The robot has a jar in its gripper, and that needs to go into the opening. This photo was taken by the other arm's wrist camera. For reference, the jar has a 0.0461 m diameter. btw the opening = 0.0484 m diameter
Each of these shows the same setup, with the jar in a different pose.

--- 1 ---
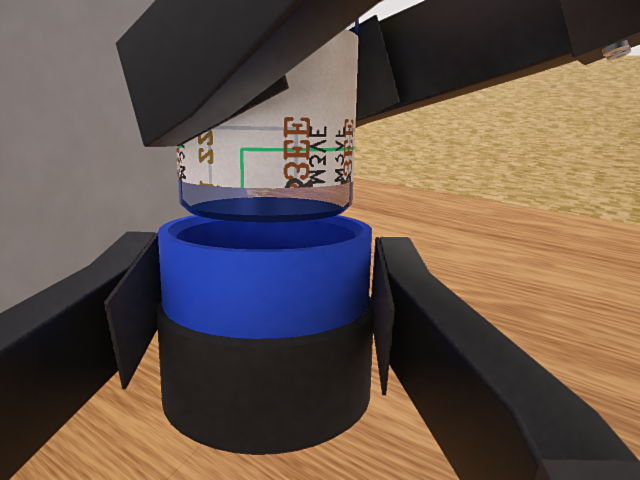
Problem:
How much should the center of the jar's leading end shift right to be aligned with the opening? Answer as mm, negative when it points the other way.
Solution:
0.0
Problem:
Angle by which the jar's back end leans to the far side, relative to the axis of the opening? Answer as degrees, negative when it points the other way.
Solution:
0
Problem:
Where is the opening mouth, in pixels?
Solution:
(267, 226)

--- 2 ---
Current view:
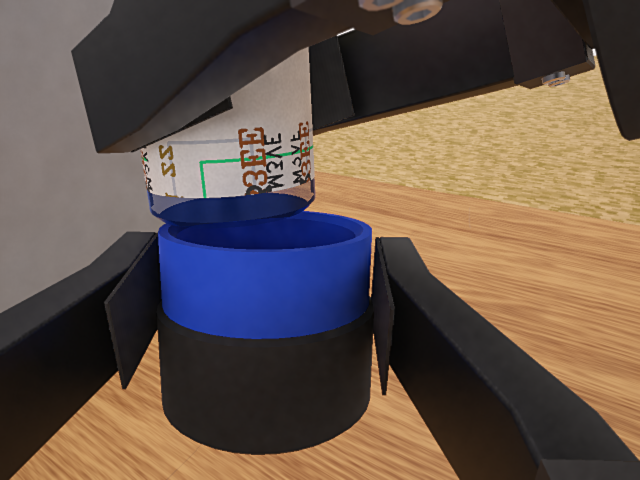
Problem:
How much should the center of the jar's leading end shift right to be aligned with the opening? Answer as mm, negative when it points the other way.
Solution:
8.9
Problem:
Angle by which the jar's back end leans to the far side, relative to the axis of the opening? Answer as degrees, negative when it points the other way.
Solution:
-4
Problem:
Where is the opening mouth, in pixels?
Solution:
(267, 226)
